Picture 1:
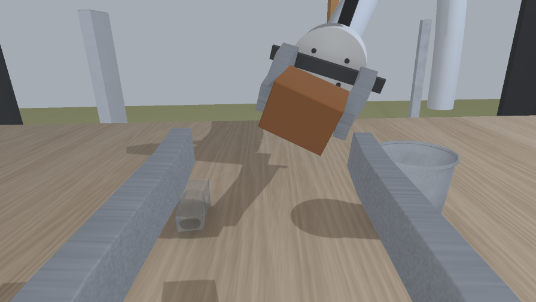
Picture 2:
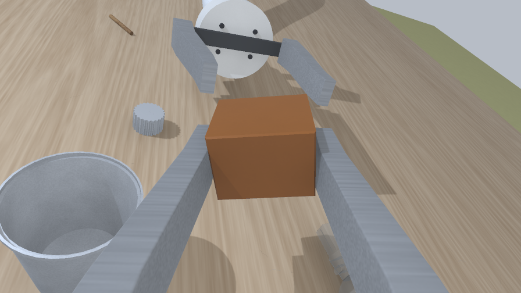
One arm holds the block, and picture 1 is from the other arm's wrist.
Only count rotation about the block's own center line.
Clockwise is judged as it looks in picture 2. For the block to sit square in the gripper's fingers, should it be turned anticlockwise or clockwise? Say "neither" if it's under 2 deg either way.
clockwise

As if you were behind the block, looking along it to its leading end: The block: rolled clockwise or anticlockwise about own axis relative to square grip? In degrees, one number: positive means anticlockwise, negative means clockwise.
6

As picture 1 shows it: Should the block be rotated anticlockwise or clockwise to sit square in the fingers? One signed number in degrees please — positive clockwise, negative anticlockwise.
-6
